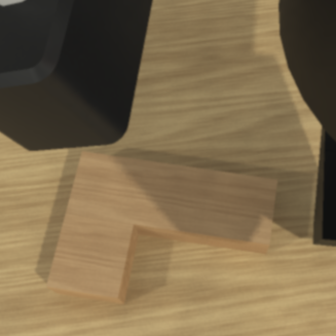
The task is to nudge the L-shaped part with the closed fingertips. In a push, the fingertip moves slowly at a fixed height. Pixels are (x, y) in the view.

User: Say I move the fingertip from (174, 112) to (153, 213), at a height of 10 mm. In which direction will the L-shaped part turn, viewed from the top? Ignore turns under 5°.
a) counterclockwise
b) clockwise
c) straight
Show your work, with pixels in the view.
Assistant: In the view, it goes mostly down.
The center of mass is at (153, 217).
The push's line passes through the center of mass.
Pushing down, through the center of mass, slides it with almost no turn.
Answer: c
